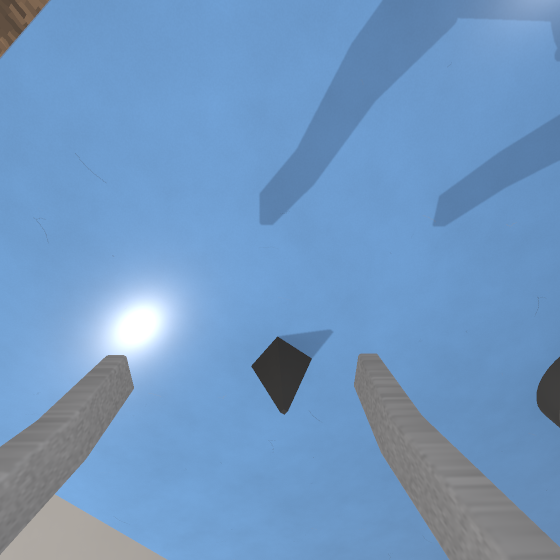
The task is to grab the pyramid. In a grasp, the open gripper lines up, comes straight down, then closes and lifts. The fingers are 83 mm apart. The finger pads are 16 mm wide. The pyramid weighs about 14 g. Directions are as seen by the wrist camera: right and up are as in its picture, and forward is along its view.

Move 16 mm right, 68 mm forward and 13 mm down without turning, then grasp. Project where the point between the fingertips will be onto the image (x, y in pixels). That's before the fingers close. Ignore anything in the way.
(284, 353)

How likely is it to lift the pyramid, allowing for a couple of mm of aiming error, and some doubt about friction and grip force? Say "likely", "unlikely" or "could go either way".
unlikely

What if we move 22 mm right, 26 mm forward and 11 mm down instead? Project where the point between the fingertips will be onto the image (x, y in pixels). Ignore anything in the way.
(299, 375)

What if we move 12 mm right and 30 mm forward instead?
(277, 349)

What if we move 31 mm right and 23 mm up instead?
(327, 310)

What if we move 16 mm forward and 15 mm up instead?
(250, 323)

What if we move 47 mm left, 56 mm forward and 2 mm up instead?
(179, 333)

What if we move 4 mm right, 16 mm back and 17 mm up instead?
(249, 336)

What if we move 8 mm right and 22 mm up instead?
(266, 311)
